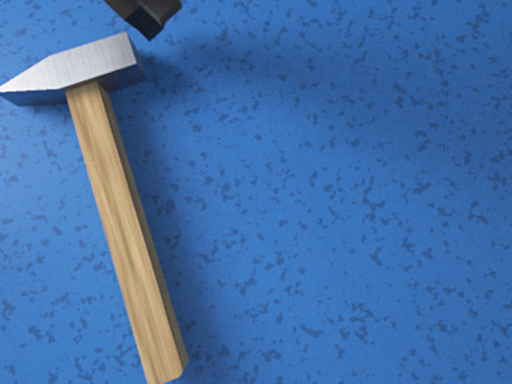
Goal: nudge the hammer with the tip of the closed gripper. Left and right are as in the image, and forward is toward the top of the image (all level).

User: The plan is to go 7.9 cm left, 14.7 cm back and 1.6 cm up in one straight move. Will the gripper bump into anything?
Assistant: Yes.
